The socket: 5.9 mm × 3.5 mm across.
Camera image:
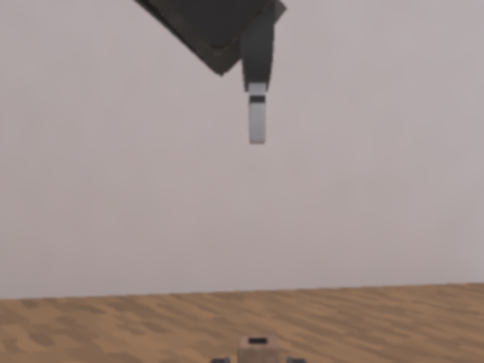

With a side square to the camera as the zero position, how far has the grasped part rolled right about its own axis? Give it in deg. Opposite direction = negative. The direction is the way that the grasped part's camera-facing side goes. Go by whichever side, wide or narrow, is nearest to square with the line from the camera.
2
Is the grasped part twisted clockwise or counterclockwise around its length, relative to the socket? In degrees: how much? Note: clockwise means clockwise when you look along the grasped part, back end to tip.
0°
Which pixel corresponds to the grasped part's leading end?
(257, 142)
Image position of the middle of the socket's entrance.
(257, 340)
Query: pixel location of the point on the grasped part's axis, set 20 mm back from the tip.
(256, 23)
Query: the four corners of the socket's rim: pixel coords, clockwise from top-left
(248, 337), (266, 337), (268, 344), (248, 344)
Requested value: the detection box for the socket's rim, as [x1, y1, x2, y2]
[248, 337, 268, 344]
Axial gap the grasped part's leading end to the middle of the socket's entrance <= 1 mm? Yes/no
no
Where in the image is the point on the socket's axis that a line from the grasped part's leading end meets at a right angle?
(257, 142)
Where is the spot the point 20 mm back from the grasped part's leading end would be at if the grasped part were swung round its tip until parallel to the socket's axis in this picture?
(256, 23)
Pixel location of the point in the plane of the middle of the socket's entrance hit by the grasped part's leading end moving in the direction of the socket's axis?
(257, 340)
